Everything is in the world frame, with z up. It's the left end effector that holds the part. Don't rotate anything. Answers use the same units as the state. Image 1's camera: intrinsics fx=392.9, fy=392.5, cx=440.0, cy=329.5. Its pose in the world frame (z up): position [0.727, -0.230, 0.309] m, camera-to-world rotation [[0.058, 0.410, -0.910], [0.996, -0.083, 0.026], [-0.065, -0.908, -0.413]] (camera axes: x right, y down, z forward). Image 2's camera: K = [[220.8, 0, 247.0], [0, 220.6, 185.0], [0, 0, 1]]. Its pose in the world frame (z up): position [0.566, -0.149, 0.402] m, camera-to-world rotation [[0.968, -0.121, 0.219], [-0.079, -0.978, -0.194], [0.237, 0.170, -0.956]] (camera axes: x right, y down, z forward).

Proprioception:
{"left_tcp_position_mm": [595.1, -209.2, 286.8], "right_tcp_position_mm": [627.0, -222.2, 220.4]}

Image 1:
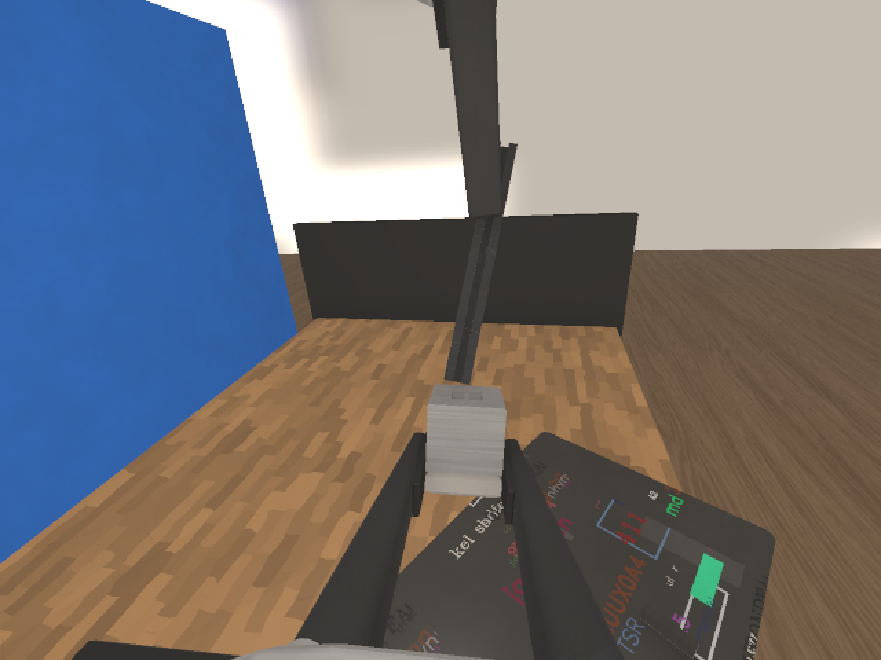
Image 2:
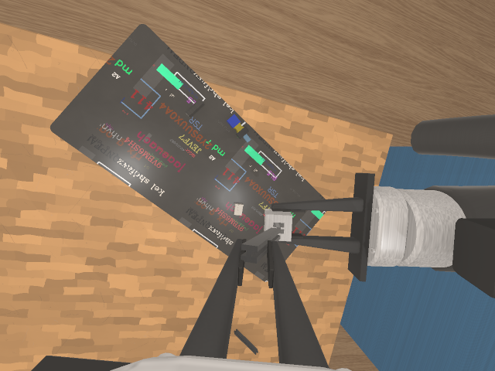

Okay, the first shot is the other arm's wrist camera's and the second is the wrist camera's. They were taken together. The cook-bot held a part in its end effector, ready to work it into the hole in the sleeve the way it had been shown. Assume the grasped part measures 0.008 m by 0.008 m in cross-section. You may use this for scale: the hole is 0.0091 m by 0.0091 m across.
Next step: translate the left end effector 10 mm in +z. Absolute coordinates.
[595.1, -209.2, 296.8]
